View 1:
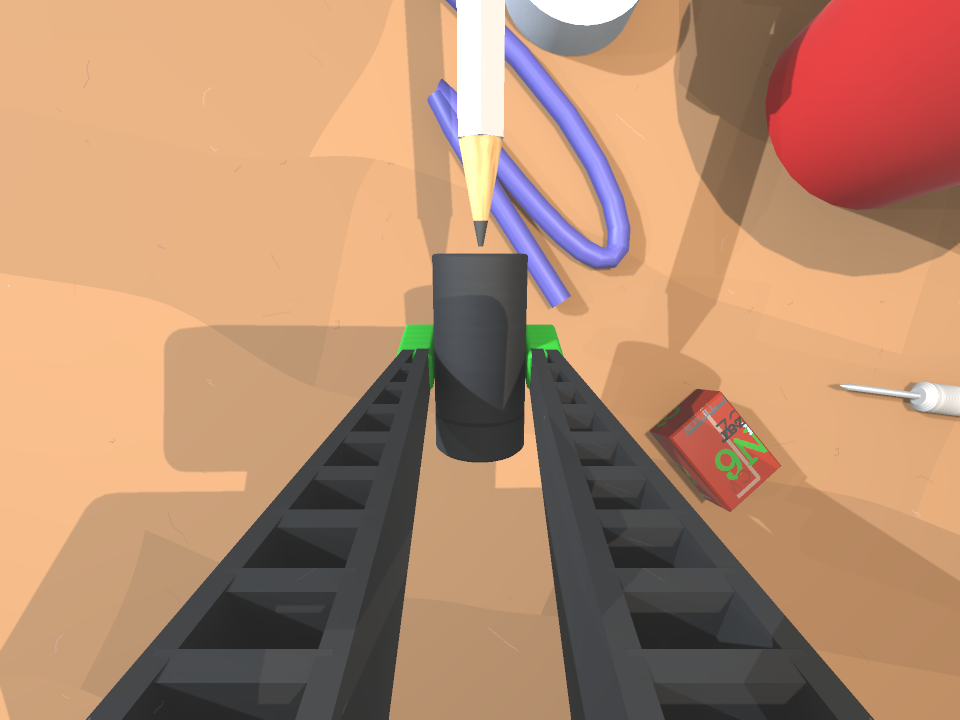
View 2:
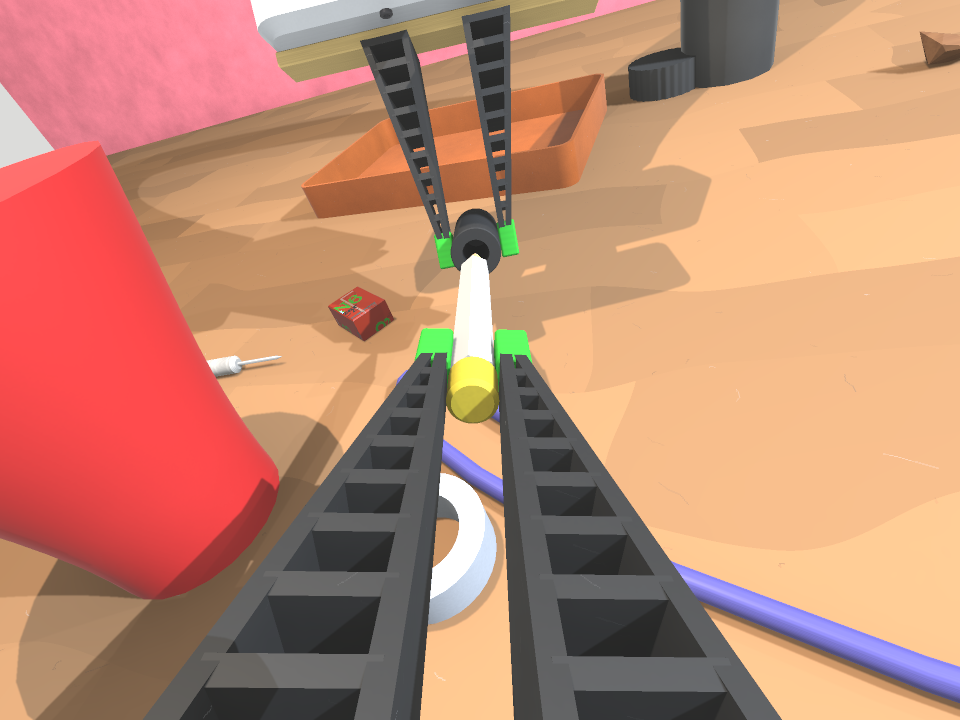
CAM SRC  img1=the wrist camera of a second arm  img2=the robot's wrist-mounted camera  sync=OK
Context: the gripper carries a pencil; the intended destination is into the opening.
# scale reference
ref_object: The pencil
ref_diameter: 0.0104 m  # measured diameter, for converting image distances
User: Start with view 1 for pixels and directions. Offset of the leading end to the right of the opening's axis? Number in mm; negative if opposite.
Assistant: 0
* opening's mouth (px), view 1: [480, 253]
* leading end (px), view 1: [480, 246]
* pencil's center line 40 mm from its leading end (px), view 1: [480, 33]
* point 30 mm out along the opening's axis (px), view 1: [480, 98]
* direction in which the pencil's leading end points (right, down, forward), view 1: [0.00, 0.97, 0.22]
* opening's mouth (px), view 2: [475, 253]
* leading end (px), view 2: [475, 254]
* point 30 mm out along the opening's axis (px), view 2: [475, 275]
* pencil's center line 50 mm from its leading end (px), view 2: [474, 296]
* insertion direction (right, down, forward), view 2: [0.00, -0.45, 0.89]
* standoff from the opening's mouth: 2 mm
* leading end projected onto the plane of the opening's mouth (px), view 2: [475, 253]
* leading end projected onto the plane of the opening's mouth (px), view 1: [480, 253]
